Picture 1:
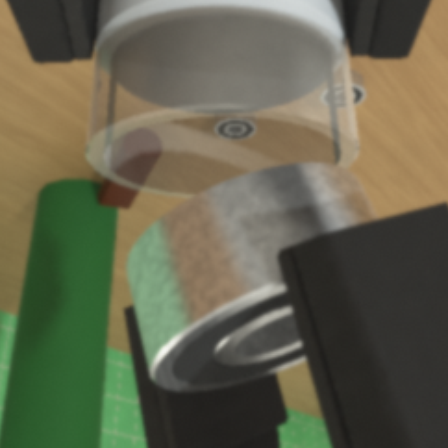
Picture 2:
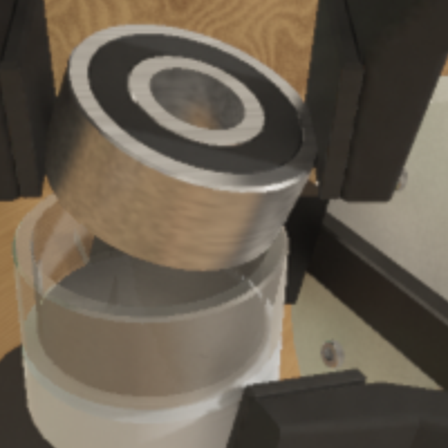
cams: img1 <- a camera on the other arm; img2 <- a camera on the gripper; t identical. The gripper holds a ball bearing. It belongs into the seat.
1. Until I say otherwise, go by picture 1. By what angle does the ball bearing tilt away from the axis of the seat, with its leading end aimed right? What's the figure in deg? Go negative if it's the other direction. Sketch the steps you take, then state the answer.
Leading end at (248, 235)
10 mm back along its center line: (280, 323)
If it were straight, that would be at (250, 333)
The difference has a component of 29.4 px right
At about 9.75 px/mm, that's 29.4 / 9.75 = 3.0 mm
Its back end leans asin(3.0 / 10) = 17° that way, so its leading end points left
=> -17

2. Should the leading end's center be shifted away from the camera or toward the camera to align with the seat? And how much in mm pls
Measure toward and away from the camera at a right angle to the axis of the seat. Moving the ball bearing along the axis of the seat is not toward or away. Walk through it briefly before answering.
Picture 1: leading end at (248, 235), seat at (222, 161)
Picture 2: leading end at (165, 176), seat at (150, 232)
Let g be the gap along the axis, d the offset away from picture 1's camera, and s the offset to the right in picture 1
s ≈ 2.7 mm
In picture 1 it looks 8.0 mm out along the axis: 0.95 g + 0.32 d - 0.01 s = 8.0
In picture 2 it looks 1.8 mm across the axis (right is positive): -0.89 d + 0.46 s = 1.8
Solving: g = 8.7 mm, d = -0.6 mm
=> away, 0.6 mm

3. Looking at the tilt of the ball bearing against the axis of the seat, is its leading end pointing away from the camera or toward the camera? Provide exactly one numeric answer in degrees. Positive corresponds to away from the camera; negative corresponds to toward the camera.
11
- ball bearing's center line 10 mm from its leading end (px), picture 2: (194, 104)
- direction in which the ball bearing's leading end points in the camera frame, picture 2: [-0.31, 0.76, 0.56]
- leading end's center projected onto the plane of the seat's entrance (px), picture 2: (165, 242)
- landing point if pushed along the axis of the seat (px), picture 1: (245, 159)
